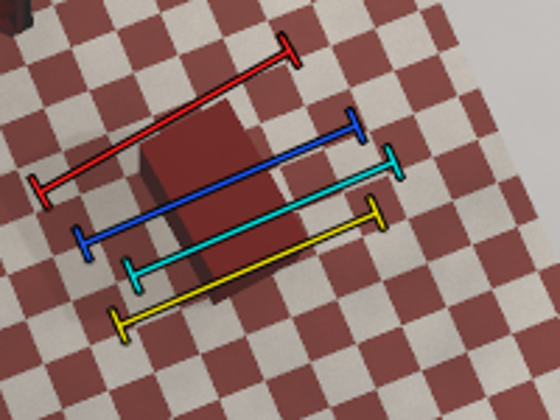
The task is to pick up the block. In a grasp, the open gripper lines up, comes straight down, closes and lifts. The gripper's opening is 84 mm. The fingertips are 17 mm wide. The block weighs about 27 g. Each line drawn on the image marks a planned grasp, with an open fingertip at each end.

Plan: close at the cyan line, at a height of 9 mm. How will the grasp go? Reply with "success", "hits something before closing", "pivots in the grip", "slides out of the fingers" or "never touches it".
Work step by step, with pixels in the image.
Open fingertips: (132, 275) and (393, 162)
Way in: clear.
The fingers overlap it by 13 mm from their tips.
Width at the pads: 29 mm
Once gripped, the pads press on it head-on.
Weight: about 27 g
Center of mass: (220, 203), 9 mm horizontally from the middle of where it's gripped
The pads can hold that.
Answer: success
